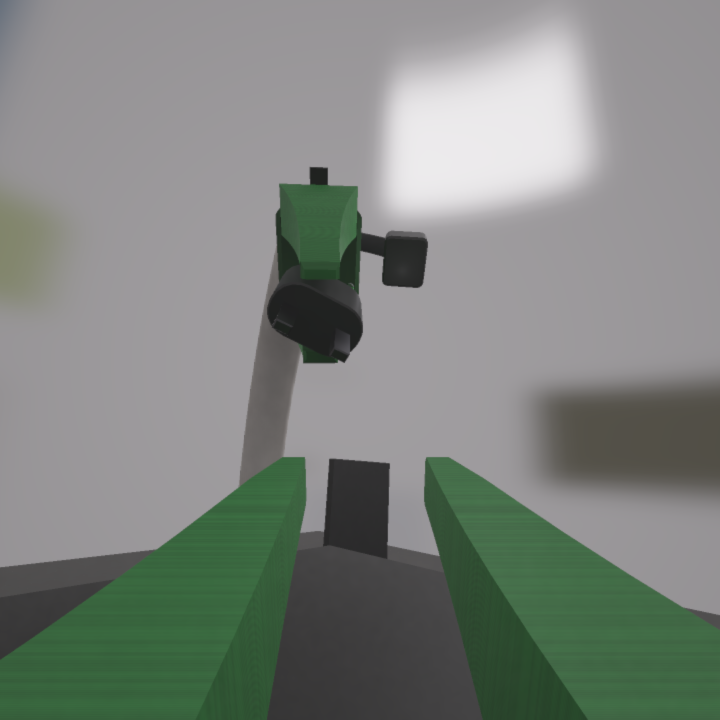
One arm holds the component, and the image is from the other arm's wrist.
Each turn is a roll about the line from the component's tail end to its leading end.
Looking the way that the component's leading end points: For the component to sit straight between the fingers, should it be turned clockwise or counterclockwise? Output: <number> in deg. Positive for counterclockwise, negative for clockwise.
-27
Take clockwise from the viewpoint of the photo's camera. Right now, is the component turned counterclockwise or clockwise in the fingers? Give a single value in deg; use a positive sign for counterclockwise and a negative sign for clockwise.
-27
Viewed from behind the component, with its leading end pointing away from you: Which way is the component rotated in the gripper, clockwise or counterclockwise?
counterclockwise
